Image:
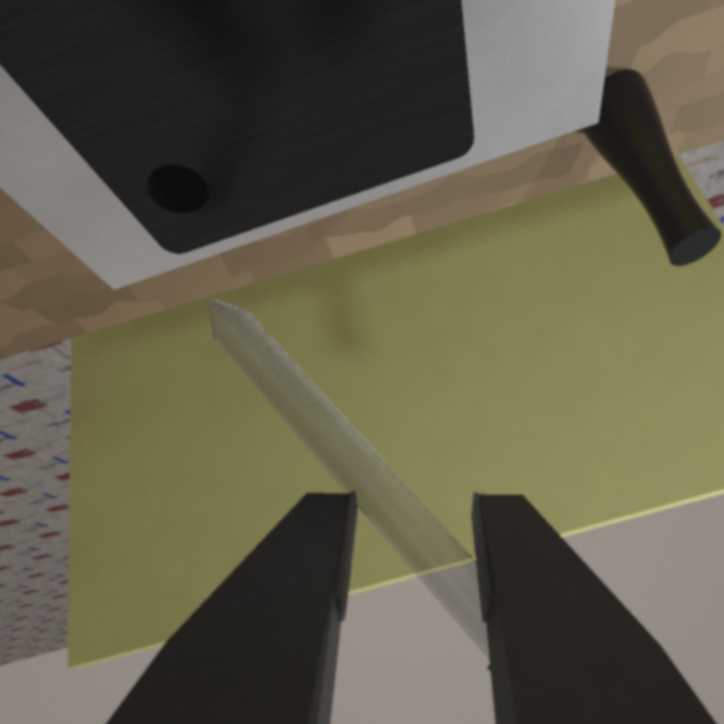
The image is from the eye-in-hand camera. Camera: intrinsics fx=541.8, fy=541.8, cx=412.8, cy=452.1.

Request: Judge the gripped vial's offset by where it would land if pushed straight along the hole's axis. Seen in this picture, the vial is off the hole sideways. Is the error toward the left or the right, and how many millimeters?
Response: Toward the right, 4.1 mm

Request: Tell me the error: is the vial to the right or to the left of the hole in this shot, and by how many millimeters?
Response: To the right, 4.1 millimeters

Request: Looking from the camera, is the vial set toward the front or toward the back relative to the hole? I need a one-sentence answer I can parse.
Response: It is set toward the back.

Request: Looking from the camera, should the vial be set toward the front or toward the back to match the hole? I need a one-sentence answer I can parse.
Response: It should be set toward the front.

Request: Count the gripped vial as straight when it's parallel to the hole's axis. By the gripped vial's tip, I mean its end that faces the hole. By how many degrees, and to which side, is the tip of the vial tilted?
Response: 26° to the left

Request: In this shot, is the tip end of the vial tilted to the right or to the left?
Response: It's tilted to the left.

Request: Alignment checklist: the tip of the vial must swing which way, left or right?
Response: right
